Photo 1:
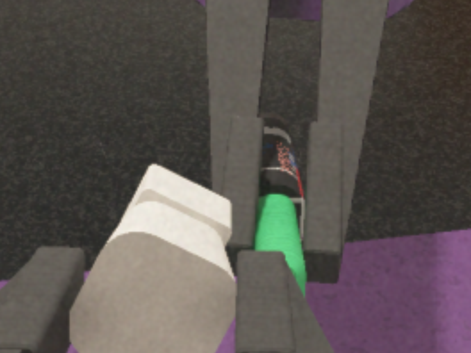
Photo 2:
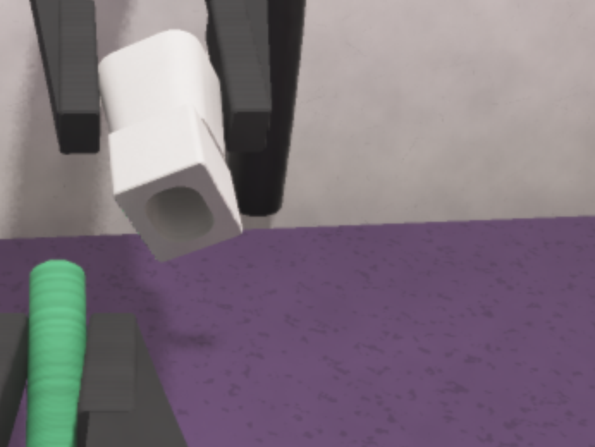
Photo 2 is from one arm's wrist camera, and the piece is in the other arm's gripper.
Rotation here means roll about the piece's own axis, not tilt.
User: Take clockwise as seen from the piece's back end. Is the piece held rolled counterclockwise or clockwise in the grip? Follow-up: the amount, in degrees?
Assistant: Clockwise, 27°
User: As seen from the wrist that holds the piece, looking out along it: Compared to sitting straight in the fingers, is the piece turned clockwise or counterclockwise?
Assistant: Clockwise
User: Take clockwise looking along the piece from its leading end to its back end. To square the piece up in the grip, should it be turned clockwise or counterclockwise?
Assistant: Clockwise
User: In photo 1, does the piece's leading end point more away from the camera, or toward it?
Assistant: Away
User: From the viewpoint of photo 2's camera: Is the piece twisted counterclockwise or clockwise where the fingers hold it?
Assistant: Counterclockwise
